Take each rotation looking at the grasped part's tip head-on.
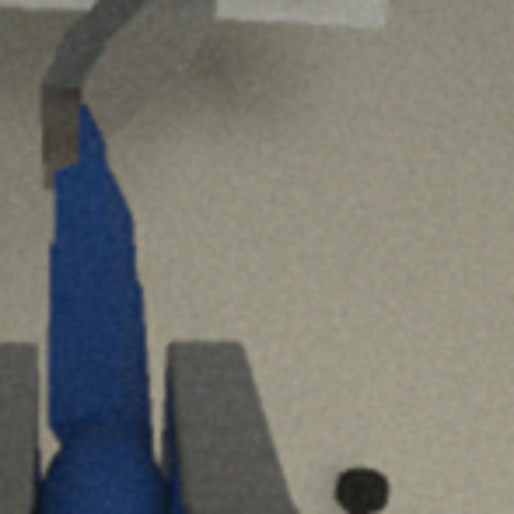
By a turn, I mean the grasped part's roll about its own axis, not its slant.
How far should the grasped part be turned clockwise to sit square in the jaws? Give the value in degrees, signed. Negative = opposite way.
-22
